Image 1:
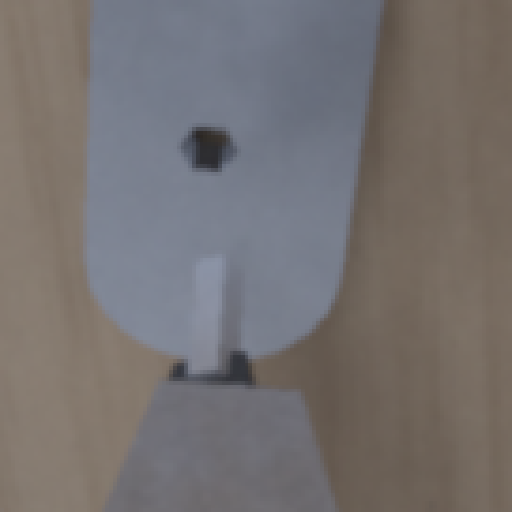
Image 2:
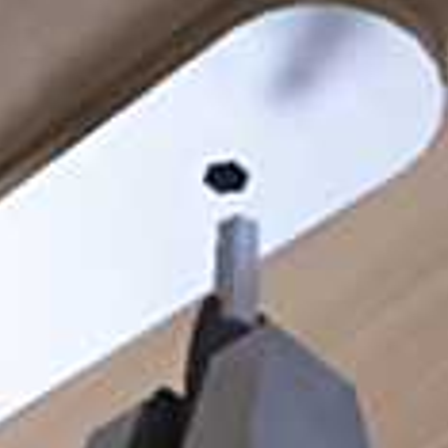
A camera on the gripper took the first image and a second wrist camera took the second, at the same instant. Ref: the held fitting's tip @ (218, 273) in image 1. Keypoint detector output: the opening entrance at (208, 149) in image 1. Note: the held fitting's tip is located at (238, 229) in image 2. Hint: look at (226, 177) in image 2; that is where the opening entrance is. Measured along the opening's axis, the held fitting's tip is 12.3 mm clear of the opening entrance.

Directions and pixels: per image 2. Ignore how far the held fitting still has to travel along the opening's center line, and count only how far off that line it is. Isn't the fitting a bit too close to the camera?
Yes
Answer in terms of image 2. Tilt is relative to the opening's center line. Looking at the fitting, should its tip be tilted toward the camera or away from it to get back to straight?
toward
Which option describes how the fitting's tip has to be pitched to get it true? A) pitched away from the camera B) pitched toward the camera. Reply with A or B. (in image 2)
B
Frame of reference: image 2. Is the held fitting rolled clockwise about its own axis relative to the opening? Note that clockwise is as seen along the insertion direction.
No
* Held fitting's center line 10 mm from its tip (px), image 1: (212, 352)
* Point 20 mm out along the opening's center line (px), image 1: (190, 288)
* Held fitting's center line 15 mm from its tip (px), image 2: (232, 339)
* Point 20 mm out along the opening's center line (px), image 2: (216, 319)
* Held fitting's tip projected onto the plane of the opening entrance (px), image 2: (243, 145)
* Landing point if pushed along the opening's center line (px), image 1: (227, 190)
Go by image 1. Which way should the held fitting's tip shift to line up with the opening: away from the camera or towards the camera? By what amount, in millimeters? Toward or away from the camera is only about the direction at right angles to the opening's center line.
Towards, 4.3 mm
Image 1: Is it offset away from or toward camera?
Away
